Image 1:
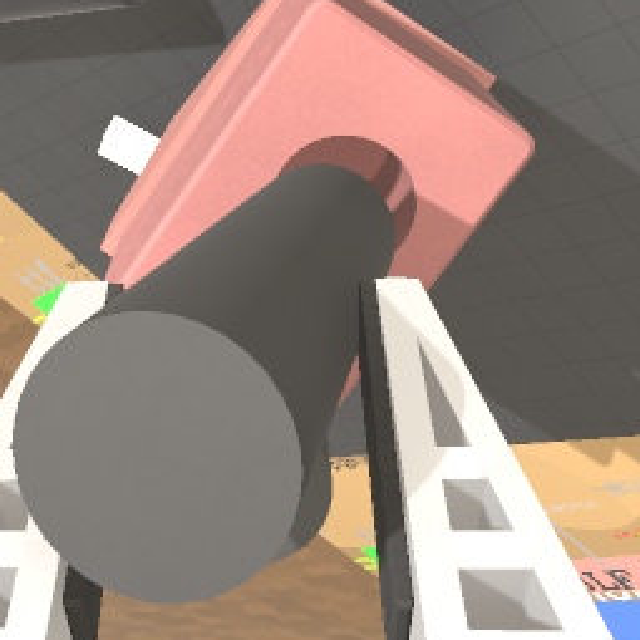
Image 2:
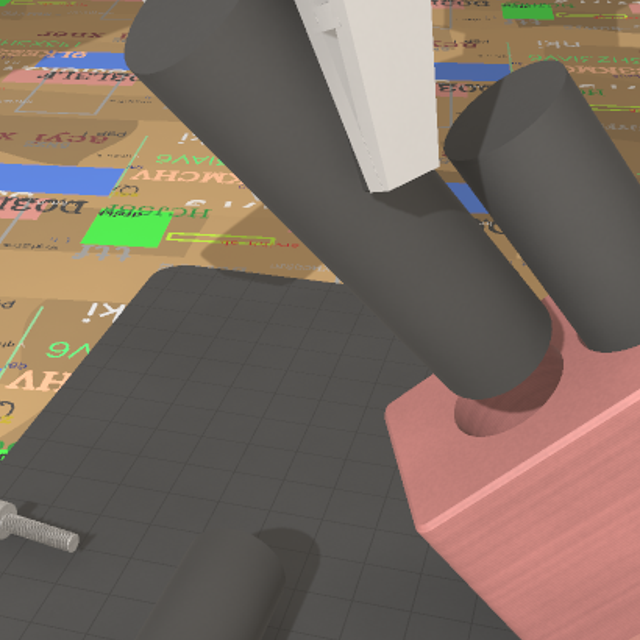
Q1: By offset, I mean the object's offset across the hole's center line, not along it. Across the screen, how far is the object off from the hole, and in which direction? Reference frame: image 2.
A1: 3.2 mm to the right
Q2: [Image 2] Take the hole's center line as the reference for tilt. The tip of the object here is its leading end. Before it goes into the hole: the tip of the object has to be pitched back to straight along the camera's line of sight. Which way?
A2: Toward the lens
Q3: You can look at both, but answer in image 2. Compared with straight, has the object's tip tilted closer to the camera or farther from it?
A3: Farther from the camera.
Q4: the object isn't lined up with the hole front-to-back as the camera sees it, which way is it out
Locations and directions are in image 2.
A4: forward, toward the camera
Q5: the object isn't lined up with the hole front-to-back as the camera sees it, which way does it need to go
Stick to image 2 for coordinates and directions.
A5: back, away from the camera
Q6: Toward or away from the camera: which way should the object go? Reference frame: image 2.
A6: Away from the camera
